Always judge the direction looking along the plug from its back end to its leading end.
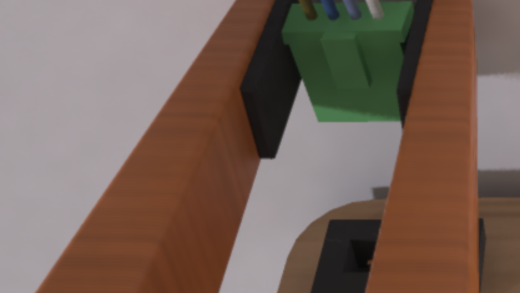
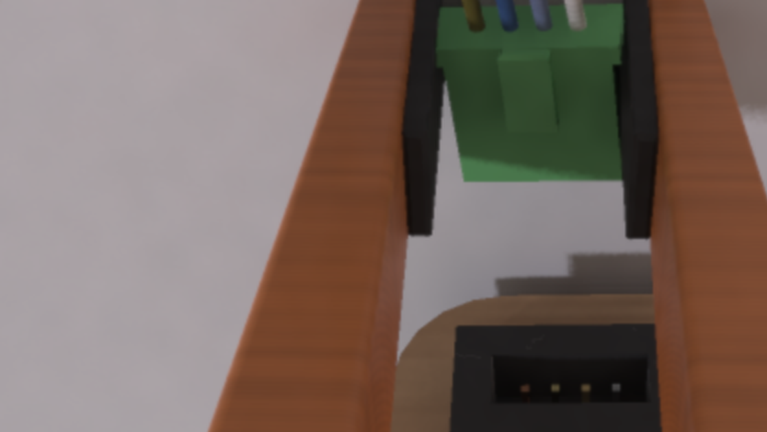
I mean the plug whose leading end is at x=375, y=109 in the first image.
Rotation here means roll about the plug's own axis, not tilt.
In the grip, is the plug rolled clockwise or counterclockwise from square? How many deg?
5 deg clockwise
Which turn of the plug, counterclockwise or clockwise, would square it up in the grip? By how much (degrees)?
5 deg counterclockwise
